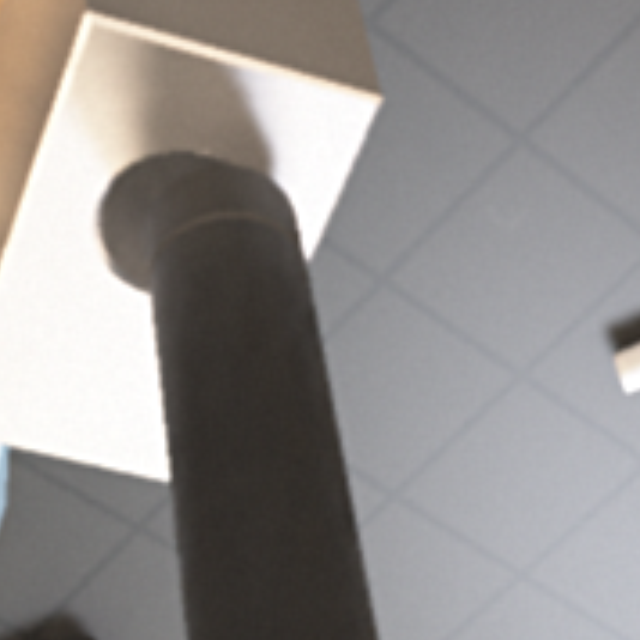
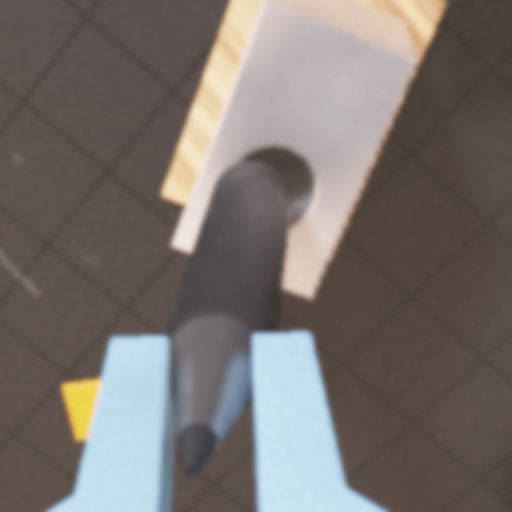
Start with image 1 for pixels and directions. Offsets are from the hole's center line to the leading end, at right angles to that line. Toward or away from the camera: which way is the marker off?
Toward the camera
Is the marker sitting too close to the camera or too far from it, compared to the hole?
Too close
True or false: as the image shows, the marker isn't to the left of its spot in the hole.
True
